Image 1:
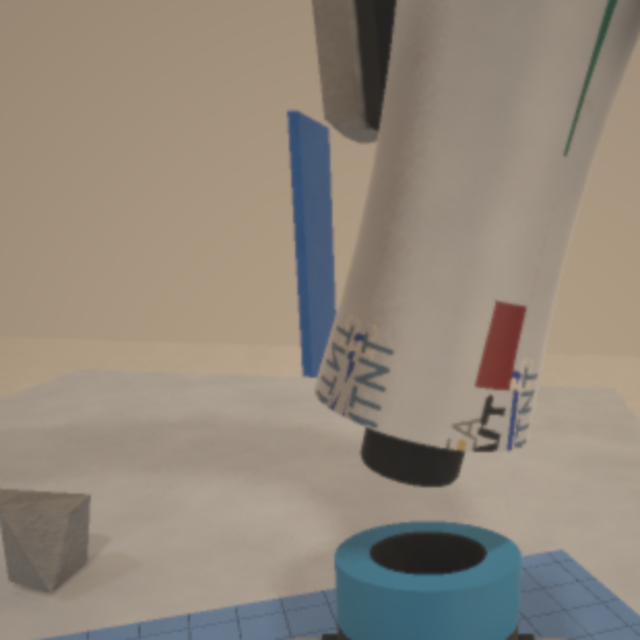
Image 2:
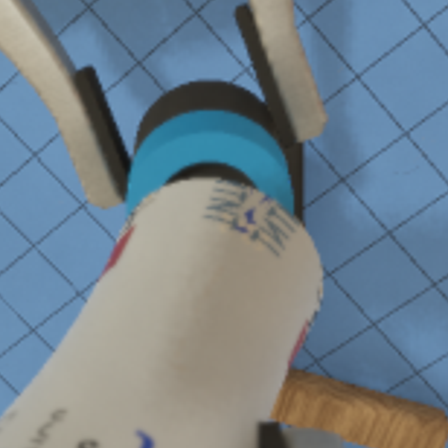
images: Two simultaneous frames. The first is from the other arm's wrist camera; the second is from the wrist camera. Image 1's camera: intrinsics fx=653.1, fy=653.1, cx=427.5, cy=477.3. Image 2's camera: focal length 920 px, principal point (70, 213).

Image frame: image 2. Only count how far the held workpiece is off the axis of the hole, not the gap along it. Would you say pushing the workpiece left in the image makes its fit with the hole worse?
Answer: No

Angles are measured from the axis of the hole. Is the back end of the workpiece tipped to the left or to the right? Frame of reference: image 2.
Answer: left

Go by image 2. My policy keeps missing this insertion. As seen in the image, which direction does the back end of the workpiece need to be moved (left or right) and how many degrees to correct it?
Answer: Right, 14 degrees
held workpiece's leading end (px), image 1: (409, 466)
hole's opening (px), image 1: (428, 551)
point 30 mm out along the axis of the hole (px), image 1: (428, 330)
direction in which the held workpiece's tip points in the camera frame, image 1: [-0.23, 0.91, 0.35]
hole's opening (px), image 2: (208, 209)
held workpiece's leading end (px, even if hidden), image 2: (229, 246)
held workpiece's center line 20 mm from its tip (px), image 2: (193, 320)
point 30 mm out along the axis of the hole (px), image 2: (211, 316)
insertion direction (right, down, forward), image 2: [0.12, -0.46, 0.88]
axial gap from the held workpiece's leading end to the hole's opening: 11.9 mm
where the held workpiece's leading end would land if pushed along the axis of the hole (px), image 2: (226, 209)
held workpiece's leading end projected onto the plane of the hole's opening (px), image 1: (409, 548)
